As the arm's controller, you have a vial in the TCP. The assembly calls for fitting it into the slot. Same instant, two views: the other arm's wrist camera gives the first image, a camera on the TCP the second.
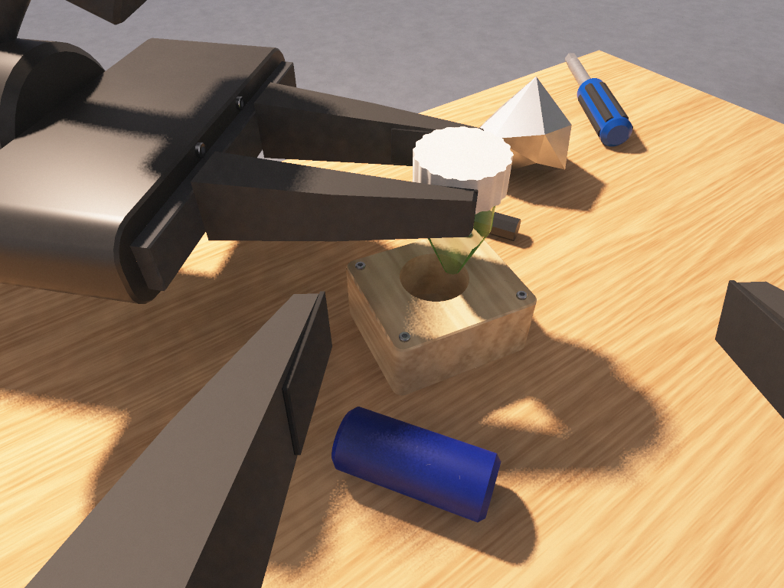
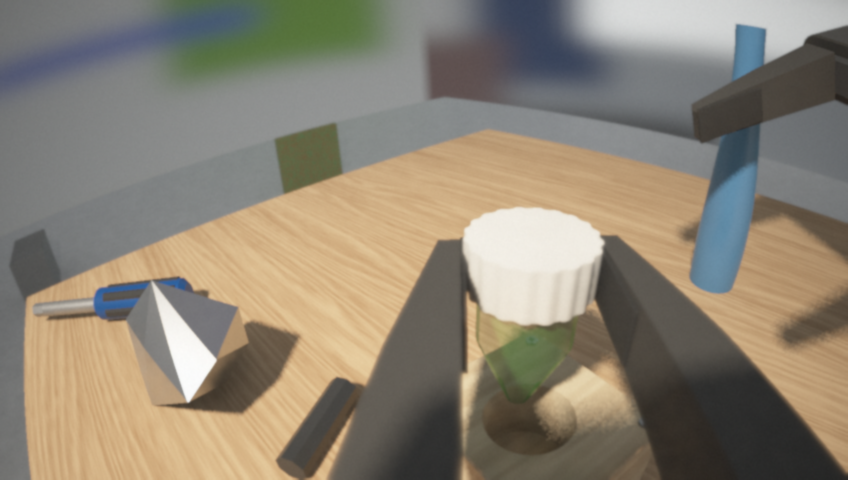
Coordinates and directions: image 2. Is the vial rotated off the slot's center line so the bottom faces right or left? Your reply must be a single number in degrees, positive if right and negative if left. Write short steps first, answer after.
Bottom at (517, 396)
50 mm back along its center line: (532, 249)
If it were straight, that would be at (528, 248)
The difference has a component of 4.5 px right
At about 4.17 px/mm, that's 4.5 / 4.17 = 1.1 mm
Its rear end leans asin(1.1 / 50) = 1° that way, so its bottom points left
So: -1
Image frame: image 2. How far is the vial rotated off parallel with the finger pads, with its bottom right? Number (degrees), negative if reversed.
-1
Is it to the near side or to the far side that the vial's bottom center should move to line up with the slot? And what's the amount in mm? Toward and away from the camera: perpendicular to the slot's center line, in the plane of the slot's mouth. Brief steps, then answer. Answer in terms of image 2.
Image 2: bottom at (517, 396), slot at (529, 417)
Image 1: bottom at (452, 268), slot at (434, 276)
Let g be the gap along the axis, d the offset away from image 2's camera, and s the offset to the right in image 2
s ≈ -4.5 mm
In image 2 it looks 6.1 mm out along the axis: 0.66 g + 0.75 d + 0.02 s = 6.1
In image 1 it looks 3.7 mm out along the axis: 0.73 g - 0.18 d - 0.66 s = 3.7
Solving: g = 2.5 mm, d = 6.1 mm
So: near side, 6.1 mm
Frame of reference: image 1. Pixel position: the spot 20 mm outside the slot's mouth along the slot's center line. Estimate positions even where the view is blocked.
(437, 238)
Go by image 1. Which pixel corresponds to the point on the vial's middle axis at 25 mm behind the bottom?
(456, 219)
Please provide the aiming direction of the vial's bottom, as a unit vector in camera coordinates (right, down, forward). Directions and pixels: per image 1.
[0.01, 0.69, 0.72]
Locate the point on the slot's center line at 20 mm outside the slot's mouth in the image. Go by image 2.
(536, 368)
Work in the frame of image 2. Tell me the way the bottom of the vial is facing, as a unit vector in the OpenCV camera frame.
[0.04, 0.89, 0.46]
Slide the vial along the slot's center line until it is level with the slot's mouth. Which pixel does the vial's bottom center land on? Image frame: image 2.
(516, 401)
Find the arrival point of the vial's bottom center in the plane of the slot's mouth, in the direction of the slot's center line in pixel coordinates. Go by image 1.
(451, 273)
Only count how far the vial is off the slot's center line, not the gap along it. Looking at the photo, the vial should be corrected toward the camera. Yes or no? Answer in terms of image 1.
Yes
